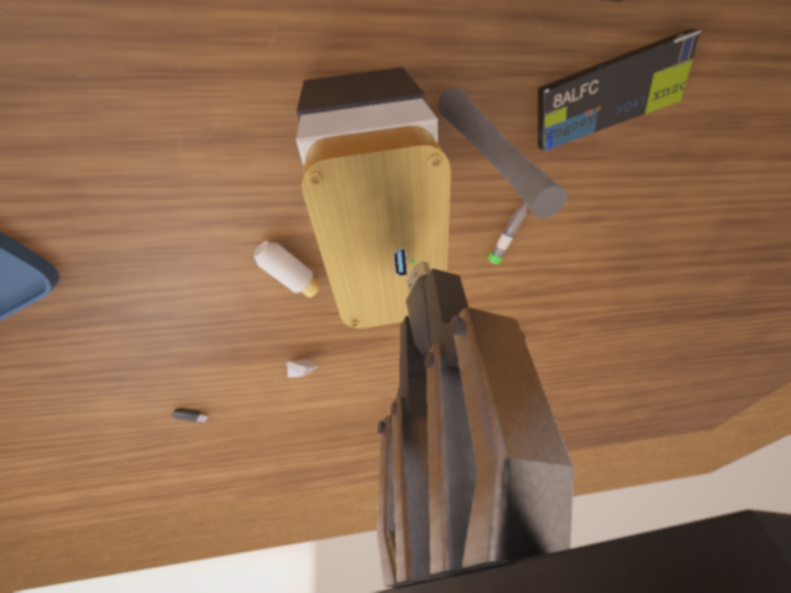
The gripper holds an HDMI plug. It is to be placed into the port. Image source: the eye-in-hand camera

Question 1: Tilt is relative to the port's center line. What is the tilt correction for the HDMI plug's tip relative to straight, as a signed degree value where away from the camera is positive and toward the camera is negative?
+5.3°
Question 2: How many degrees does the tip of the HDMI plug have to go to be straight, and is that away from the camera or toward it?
5.3°, away from the camera
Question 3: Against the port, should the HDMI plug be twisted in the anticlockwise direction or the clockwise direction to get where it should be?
anticlockwise
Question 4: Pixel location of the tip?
(416, 273)
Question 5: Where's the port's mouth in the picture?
(400, 263)
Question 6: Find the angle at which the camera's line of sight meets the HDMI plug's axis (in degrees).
47.3 degrees
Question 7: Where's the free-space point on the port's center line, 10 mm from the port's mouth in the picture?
(404, 278)
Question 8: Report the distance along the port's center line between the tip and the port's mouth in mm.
7.6 mm
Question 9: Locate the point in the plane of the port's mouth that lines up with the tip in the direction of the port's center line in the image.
(412, 261)
